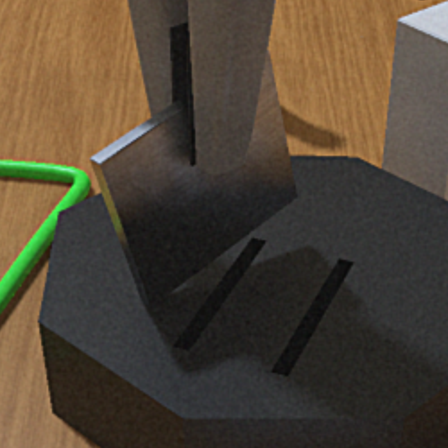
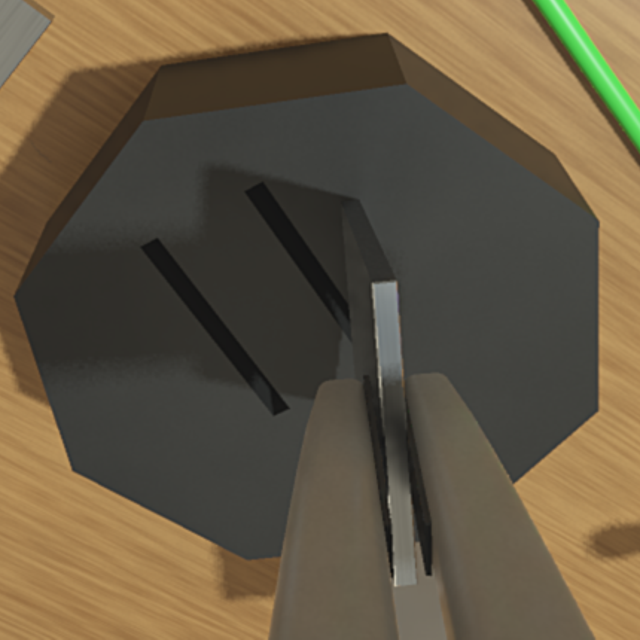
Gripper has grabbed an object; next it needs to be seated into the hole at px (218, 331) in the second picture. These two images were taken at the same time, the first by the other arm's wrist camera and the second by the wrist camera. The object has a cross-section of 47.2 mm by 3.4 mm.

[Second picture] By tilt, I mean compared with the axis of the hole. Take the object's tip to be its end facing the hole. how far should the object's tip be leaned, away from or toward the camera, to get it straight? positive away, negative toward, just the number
-14°
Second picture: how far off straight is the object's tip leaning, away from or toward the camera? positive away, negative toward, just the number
+14°
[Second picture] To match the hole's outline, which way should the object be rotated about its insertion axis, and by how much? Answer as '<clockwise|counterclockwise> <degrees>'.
counterclockwise 26
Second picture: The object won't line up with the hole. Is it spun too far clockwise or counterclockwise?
It's spun 26° too far clockwise.
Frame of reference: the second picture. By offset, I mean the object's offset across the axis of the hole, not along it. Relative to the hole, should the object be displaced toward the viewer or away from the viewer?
Away from the viewer
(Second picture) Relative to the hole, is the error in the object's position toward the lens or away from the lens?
Toward the lens
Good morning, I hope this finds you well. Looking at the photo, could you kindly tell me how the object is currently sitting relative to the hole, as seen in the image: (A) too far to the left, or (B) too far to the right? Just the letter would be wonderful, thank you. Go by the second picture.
B
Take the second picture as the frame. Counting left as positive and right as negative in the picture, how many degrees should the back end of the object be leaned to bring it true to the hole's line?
2°
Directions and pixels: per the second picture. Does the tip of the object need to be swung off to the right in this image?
Yes.
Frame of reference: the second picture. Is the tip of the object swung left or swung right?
It's swung left.
